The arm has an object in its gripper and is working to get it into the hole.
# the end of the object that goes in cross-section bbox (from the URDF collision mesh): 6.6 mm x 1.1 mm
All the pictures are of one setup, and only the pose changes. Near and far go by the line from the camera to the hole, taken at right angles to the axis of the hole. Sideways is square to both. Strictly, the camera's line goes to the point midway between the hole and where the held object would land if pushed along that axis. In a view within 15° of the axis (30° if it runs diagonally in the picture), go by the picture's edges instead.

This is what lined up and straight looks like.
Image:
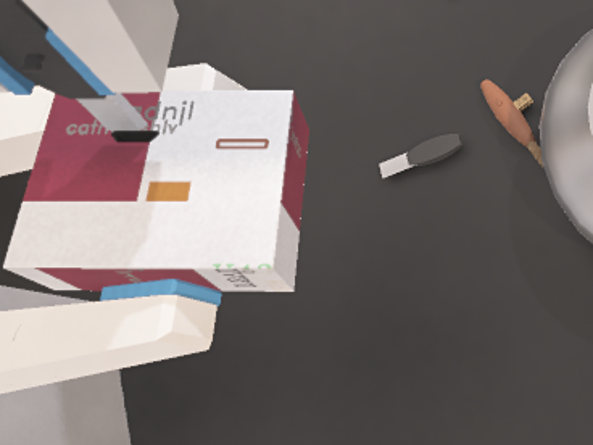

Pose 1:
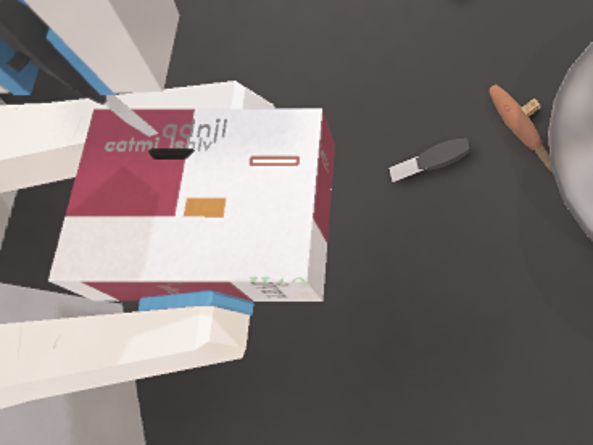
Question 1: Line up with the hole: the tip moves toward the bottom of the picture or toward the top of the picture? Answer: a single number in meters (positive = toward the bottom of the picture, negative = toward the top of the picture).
+0.0007
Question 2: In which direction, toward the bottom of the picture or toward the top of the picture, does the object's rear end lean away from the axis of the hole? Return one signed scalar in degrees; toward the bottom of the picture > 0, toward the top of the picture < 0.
0.0

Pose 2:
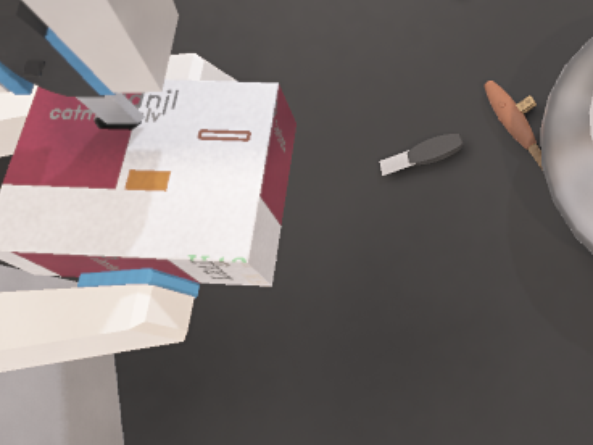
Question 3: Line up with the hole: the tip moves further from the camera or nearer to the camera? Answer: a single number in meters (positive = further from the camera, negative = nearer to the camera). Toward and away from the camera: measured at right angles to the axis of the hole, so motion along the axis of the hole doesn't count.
+0.0014
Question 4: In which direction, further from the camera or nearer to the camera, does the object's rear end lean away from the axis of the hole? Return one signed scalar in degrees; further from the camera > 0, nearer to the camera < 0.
-3.7

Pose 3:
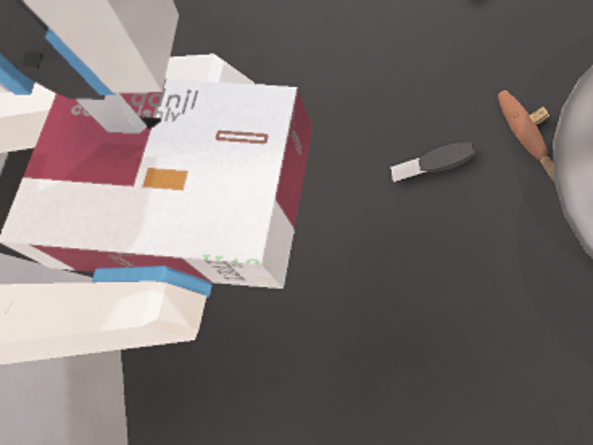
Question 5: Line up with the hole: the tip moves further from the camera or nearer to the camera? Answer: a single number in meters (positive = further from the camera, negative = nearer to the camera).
+0.0017
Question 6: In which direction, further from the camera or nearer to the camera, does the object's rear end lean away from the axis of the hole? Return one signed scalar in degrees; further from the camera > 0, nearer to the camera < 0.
+0.4

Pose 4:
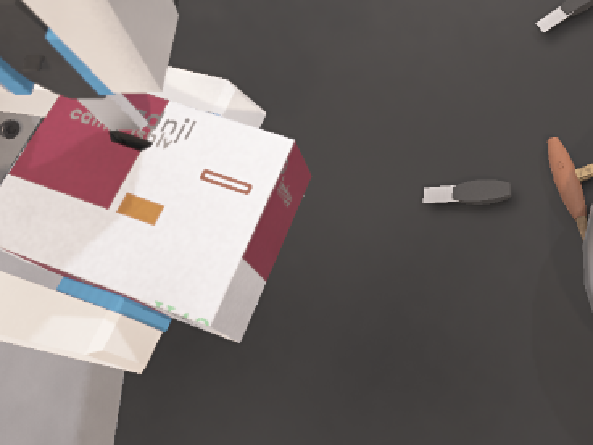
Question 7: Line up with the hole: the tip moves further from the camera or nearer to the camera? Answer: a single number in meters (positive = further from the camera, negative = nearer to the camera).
-0.0011
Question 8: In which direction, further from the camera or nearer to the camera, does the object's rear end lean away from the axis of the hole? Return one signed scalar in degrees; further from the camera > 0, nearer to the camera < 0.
0.0

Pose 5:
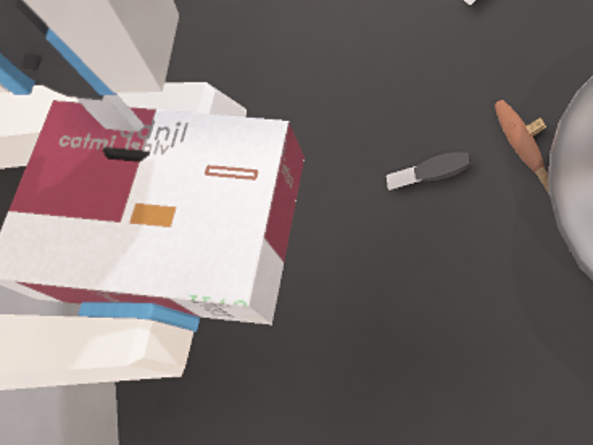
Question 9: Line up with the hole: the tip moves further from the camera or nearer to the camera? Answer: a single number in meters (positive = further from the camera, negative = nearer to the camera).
-0.0014
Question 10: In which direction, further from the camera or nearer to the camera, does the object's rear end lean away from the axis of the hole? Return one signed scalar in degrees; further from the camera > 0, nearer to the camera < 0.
-0.5
